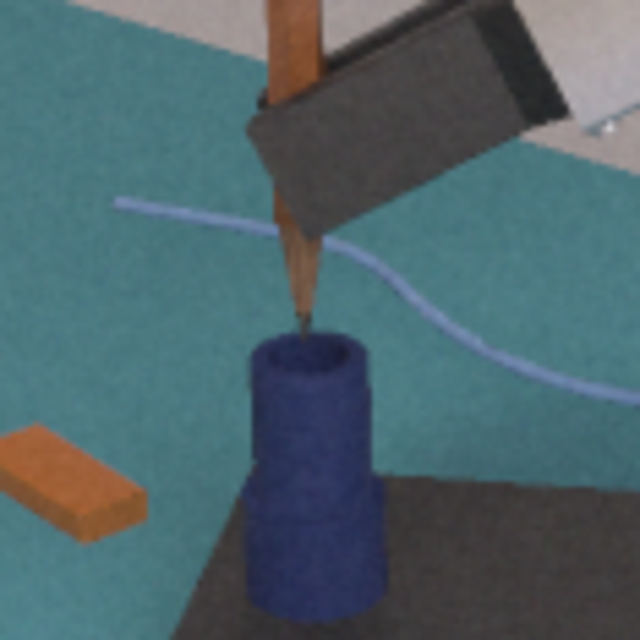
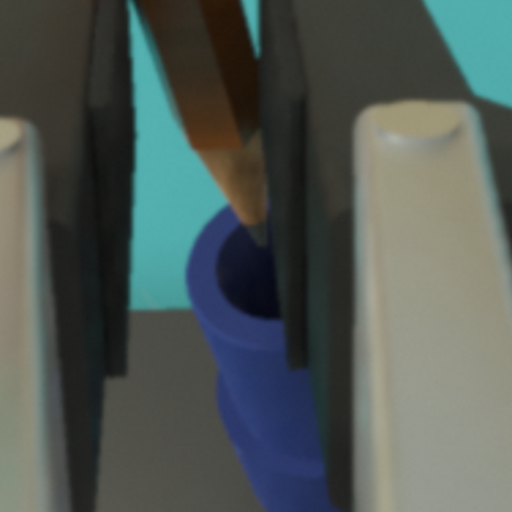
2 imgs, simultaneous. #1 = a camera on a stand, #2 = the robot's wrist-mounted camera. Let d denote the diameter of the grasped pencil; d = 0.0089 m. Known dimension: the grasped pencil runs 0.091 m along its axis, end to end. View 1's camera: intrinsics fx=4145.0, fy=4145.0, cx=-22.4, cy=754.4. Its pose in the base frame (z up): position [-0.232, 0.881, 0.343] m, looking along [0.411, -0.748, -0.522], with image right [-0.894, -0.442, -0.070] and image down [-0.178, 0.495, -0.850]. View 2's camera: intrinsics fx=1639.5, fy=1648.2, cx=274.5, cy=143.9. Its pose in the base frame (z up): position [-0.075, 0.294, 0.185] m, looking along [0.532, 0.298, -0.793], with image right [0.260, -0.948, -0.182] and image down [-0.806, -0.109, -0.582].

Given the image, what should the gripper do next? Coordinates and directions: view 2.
It's lined up and straight, so guide it straight in.
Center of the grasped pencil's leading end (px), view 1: (304,340)
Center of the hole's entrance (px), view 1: (309,355)
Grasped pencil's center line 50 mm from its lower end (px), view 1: (295,38)
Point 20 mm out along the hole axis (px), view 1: (305,239)
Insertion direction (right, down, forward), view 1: [0.07, 0.85, 0.52]
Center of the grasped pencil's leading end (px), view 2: (262,242)
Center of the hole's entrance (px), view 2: (279,262)
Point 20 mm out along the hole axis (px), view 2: (238,142)
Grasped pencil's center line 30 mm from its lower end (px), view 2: (200,44)
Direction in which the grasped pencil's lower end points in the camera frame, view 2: [0.16, 0.59, 0.79]
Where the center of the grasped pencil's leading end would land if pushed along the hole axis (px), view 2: (268,259)
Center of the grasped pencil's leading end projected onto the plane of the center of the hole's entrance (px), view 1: (305,358)
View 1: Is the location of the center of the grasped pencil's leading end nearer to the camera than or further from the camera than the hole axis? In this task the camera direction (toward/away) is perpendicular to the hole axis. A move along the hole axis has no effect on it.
Nearer
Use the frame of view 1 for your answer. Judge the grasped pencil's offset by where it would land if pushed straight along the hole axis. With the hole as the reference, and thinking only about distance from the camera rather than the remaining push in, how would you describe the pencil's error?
Closer to the camera than the target
